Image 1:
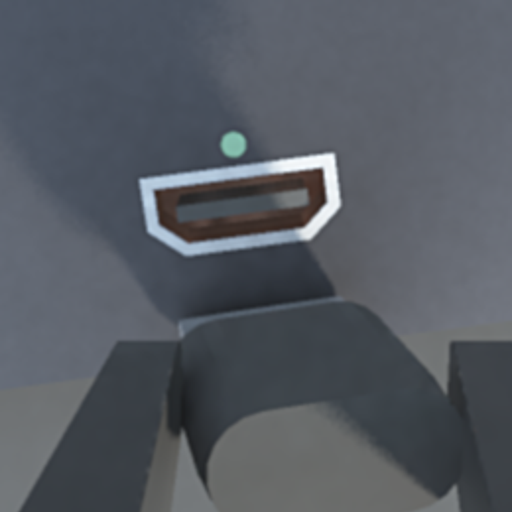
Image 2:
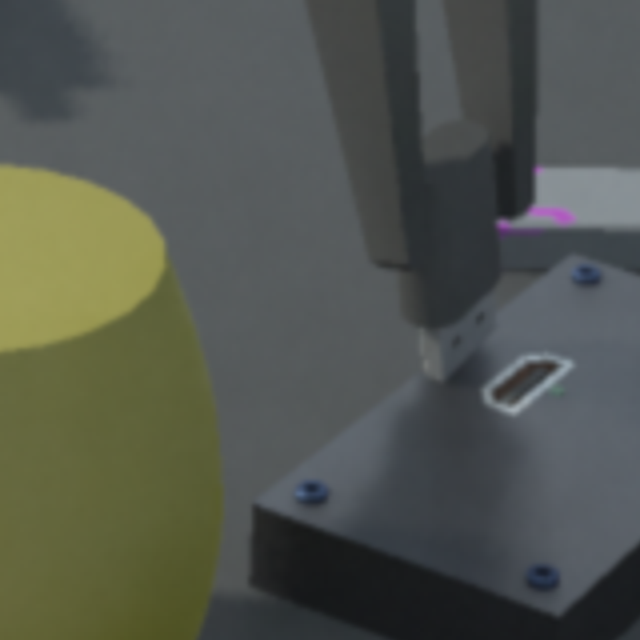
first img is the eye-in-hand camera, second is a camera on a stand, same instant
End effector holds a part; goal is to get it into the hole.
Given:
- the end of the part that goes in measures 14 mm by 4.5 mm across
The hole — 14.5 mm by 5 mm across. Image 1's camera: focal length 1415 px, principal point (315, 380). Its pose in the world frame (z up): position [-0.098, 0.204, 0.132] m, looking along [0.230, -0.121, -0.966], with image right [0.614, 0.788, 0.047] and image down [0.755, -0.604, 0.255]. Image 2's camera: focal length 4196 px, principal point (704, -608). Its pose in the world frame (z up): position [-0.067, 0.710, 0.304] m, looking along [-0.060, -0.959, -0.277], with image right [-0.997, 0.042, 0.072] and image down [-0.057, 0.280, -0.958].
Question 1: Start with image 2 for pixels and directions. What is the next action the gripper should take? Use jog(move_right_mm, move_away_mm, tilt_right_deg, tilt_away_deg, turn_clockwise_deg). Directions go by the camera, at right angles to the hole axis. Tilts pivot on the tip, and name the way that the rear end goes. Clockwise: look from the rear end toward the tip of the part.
jog(9.5, -5.0, 7, 5, -1)
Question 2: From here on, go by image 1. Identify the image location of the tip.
(262, 332)
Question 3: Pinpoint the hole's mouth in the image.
(242, 207)
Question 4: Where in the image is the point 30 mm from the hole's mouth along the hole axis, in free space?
(241, 271)
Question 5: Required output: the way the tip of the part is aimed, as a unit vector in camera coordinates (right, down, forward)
[-0.19, -0.30, 0.94]
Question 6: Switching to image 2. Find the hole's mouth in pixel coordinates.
(523, 381)
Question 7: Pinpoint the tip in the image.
(456, 351)
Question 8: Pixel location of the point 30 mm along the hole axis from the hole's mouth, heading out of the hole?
(537, 183)
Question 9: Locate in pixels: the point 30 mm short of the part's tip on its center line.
(441, 164)
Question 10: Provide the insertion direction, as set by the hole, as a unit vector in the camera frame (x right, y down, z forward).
[-0.07, 0.96, 0.28]
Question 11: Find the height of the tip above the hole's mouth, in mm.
1.1 mm
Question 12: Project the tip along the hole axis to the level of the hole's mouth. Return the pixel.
(456, 359)
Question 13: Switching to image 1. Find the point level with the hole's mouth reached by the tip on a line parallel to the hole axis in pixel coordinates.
(262, 329)
